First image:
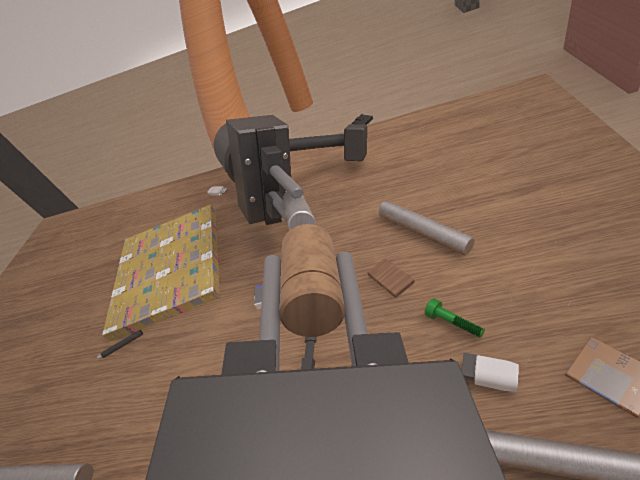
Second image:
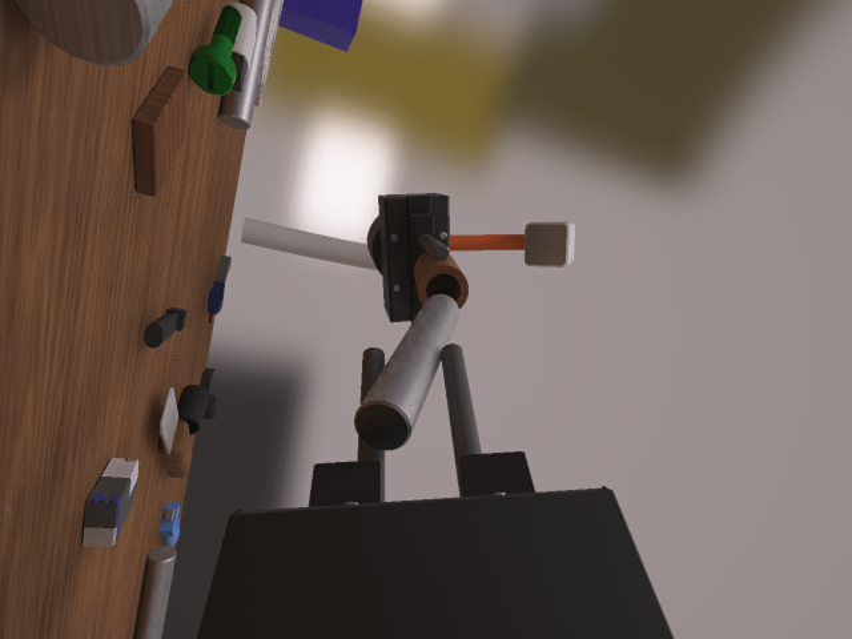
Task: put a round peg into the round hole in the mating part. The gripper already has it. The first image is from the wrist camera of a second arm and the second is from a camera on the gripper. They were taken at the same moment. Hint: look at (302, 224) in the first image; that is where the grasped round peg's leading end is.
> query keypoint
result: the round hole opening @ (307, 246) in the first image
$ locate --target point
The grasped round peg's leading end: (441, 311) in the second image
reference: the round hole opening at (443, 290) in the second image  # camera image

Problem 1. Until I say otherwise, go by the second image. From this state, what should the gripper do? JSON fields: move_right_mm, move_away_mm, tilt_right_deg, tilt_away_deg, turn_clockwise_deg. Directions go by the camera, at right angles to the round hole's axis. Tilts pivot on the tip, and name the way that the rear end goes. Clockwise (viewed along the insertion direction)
{"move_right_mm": 4.3, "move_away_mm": -0.7, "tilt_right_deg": 16, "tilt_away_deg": 1, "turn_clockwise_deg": 0}
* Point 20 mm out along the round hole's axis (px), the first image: (306, 227)
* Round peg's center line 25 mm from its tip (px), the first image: (299, 216)
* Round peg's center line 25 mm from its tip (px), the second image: (430, 331)
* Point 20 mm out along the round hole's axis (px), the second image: (447, 300)
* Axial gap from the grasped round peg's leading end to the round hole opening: 29.9 mm
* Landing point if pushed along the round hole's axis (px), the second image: (436, 294)
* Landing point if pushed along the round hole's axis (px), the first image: (303, 252)
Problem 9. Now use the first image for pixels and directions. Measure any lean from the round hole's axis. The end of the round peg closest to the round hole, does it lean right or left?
It leans right.
